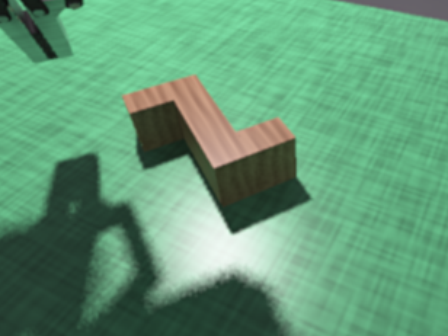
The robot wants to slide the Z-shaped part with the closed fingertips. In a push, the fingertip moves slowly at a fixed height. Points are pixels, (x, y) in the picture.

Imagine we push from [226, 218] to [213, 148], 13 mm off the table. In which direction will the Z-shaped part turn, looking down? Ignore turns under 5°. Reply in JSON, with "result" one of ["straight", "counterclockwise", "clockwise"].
{"result": "straight"}
